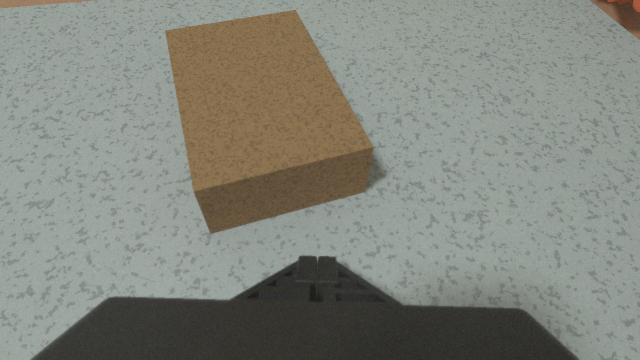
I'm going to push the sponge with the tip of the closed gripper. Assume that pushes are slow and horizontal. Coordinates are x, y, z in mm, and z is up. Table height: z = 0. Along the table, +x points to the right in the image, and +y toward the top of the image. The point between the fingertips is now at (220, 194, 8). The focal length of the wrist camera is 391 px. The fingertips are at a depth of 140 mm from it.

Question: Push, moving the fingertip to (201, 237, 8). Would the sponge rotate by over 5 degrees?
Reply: No.

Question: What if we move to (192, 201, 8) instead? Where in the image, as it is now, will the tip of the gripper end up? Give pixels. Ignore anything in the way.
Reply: (241, 254)

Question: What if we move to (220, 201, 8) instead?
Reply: (317, 254)
